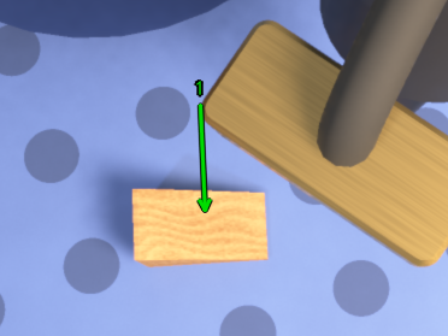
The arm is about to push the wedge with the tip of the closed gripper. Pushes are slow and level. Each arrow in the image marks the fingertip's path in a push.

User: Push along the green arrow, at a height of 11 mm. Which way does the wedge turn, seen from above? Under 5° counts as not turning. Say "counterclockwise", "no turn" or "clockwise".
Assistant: clockwise
